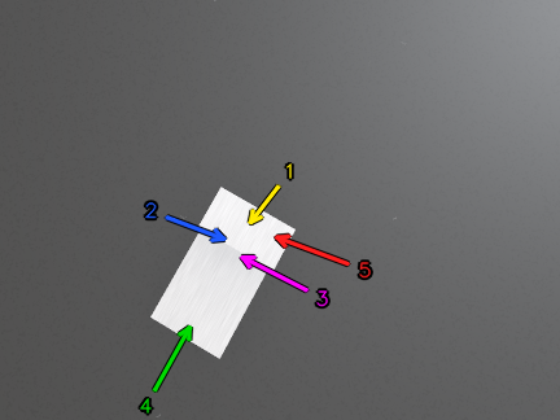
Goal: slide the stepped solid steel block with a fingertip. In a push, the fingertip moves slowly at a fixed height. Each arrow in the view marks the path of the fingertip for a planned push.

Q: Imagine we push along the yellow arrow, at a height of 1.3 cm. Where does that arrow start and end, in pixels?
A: From (278, 186) to (250, 222)

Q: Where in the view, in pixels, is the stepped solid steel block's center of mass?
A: (231, 253)

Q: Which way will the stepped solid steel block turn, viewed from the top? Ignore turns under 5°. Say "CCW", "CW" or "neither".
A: neither
